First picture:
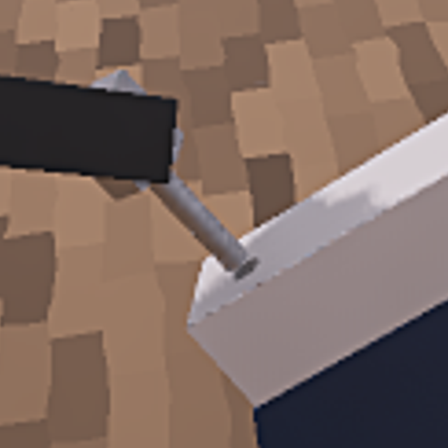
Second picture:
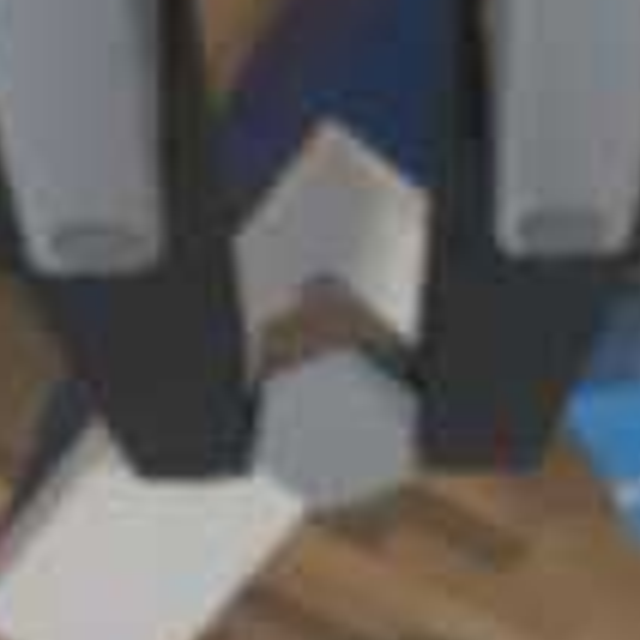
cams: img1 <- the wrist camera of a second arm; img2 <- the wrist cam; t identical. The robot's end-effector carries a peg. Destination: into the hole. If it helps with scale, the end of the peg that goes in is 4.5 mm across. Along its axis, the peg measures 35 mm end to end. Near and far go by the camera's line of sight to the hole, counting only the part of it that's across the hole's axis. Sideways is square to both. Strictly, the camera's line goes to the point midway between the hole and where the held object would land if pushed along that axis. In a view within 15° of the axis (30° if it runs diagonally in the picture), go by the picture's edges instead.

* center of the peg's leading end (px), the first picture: [237, 261]
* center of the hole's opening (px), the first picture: [245, 269]
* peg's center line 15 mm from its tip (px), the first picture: [174, 193]
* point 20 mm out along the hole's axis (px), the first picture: [165, 175]
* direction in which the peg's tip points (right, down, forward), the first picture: [0.60, 0.69, 0.41]
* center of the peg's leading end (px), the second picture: [322, 302]
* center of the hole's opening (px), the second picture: [322, 299]
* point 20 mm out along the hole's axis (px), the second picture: [323, 372]
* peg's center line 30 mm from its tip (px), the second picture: [334, 410]
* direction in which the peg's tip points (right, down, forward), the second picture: [-0.02, -0.43, 0.90]
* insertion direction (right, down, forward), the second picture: [0.01, -0.46, 0.89]
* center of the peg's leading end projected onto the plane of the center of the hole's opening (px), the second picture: [322, 296]
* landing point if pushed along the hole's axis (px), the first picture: [244, 270]
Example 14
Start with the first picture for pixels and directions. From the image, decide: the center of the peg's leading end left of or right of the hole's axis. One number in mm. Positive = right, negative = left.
0
